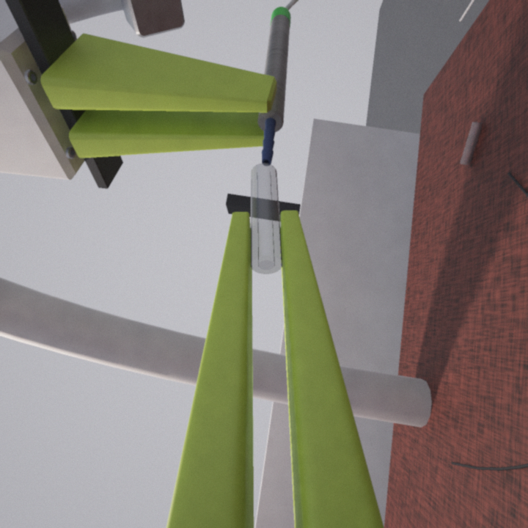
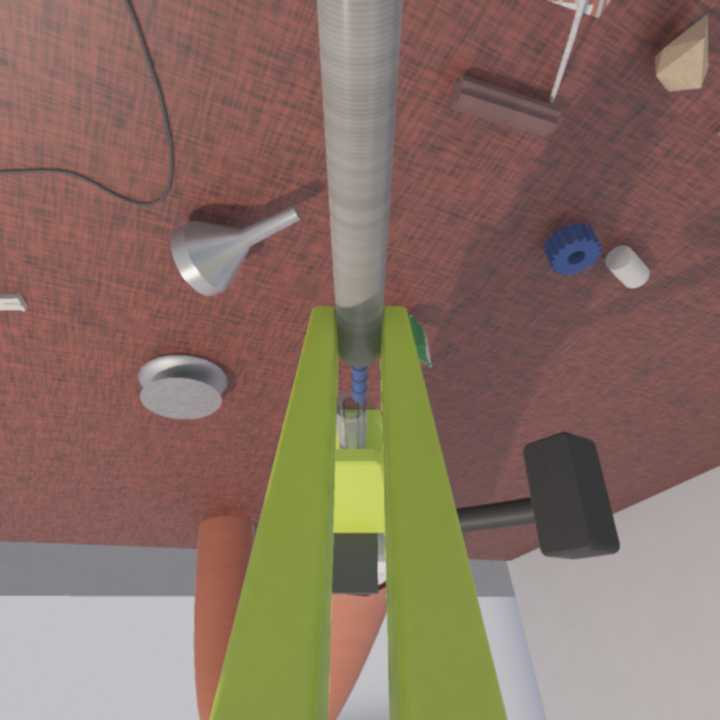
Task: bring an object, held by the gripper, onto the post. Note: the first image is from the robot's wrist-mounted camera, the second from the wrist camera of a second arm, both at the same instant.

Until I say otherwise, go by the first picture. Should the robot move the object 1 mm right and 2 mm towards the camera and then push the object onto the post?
Not yet. Swing the object's back end 5.1° left, pivoting on its leading end. Then make that move, and guide it straight on.
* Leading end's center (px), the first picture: (263, 173)
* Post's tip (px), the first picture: (266, 162)
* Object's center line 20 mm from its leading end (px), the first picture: (265, 214)
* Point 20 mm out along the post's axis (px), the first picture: (262, 202)
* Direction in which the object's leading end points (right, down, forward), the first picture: [-0.02, -0.81, 0.59]
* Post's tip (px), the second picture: (359, 397)
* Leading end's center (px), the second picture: (350, 404)
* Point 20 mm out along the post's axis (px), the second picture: (359, 427)
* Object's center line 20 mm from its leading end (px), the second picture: (351, 428)
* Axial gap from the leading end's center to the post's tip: 3 mm
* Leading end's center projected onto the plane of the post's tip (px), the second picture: (350, 399)
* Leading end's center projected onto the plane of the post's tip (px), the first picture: (264, 167)
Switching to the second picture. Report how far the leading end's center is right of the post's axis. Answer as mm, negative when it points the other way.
-2
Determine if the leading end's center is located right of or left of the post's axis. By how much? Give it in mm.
2 mm left
